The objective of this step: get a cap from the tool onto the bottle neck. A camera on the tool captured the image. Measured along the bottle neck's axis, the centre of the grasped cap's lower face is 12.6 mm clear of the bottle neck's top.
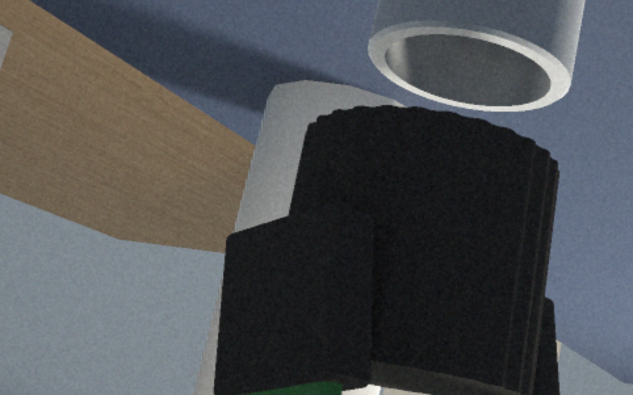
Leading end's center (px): (431, 157)
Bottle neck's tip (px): (467, 73)
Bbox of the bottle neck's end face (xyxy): [370, 27, 565, 111]
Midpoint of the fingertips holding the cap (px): (407, 270)
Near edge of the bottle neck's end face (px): (476, 31)
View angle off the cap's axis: 71°
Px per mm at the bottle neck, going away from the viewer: 2.8
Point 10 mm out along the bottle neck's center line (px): (453, 139)
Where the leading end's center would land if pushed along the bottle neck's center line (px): (448, 74)

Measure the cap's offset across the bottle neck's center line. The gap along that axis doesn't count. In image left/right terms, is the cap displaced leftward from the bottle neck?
Yes

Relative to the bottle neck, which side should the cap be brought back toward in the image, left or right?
Right

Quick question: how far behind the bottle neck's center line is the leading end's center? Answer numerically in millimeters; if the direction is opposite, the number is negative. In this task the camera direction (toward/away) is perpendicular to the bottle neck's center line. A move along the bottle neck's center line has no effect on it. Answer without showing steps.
1.8

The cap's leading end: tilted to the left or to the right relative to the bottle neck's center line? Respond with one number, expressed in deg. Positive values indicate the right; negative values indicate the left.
-2

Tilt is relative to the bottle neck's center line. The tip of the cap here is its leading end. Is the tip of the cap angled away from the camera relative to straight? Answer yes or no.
yes

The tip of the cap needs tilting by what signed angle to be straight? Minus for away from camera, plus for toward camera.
+2°
